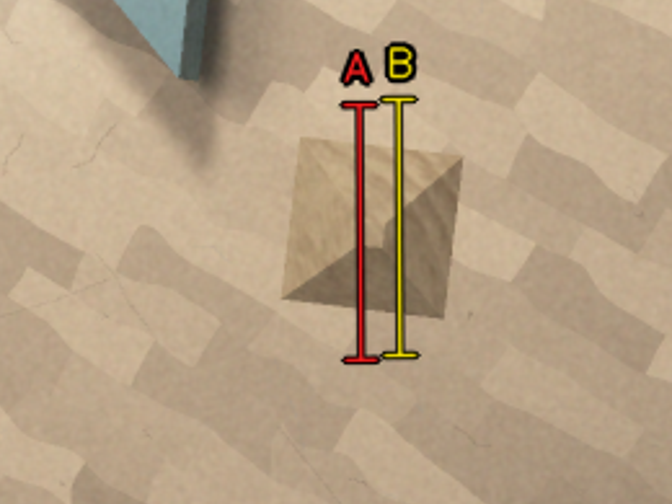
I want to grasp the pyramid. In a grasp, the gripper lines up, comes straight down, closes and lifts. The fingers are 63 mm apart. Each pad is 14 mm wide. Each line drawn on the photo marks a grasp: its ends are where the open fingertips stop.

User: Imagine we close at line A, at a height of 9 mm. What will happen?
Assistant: It slips out of the fingers as they lift.
